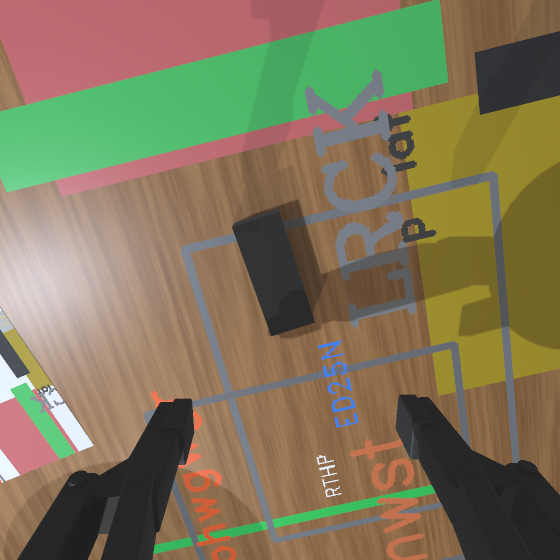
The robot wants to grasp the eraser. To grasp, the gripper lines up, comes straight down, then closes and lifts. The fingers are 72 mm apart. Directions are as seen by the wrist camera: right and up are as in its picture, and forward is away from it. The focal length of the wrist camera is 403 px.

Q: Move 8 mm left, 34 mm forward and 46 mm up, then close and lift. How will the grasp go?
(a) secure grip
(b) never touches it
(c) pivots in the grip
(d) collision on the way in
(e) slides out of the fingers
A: a

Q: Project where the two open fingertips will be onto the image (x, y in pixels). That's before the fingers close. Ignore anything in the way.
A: (190, 283) and (355, 282)

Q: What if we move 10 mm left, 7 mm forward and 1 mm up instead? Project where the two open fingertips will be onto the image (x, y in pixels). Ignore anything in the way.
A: (171, 405) and (365, 402)

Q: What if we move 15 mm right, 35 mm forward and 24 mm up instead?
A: (245, 333) and (407, 331)

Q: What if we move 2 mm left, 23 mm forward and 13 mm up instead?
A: (200, 364) and (375, 362)

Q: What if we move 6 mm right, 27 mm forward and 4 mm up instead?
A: (220, 385) and (391, 382)

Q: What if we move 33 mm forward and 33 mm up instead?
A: (209, 314) and (374, 312)
